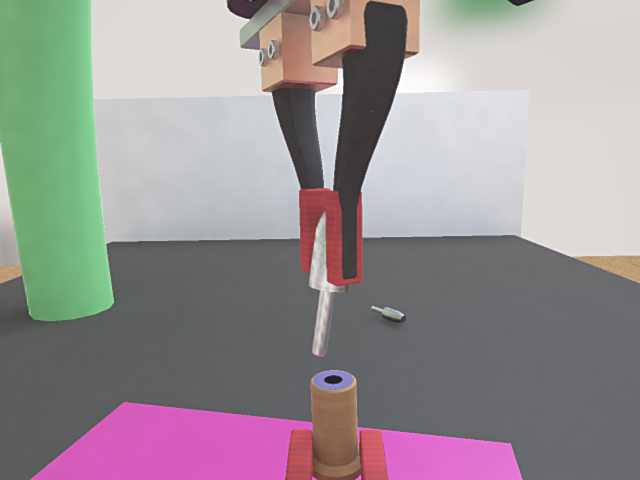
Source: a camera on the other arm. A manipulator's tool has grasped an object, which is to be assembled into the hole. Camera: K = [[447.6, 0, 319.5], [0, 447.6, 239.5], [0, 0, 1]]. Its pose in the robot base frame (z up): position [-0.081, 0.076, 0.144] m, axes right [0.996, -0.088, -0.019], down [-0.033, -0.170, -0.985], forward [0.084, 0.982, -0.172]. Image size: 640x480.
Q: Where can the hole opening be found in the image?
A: (333, 379)
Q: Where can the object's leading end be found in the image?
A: (318, 354)
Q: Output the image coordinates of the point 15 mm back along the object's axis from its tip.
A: (326, 299)
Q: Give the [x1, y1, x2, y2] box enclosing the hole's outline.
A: [323, 375, 342, 384]
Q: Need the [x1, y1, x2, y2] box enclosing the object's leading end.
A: [313, 352, 323, 356]
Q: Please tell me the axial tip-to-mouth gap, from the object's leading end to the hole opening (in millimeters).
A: 1 mm
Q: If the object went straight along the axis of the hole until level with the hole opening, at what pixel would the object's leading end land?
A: (318, 358)
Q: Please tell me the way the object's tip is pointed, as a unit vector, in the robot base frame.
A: [-0.16, -0.09, -0.98]
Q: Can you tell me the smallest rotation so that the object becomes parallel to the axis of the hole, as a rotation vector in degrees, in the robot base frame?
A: [5, -11, 0]
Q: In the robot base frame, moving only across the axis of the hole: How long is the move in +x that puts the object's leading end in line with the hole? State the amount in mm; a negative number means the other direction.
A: 2
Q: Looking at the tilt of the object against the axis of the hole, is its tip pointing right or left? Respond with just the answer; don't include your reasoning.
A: Left
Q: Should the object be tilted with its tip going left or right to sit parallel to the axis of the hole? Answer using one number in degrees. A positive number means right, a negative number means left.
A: 10
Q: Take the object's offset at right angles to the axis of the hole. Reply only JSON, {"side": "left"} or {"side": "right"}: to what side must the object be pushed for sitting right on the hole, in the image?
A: {"side": "right"}
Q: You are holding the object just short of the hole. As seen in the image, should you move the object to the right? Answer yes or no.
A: Yes
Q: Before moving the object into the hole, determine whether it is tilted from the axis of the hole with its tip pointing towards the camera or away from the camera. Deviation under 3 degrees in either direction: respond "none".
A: Towards
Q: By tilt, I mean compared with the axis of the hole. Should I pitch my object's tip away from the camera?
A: Yes.
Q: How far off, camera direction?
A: 12 mm too far from the camera.
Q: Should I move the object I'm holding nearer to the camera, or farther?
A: I should move it nearer.
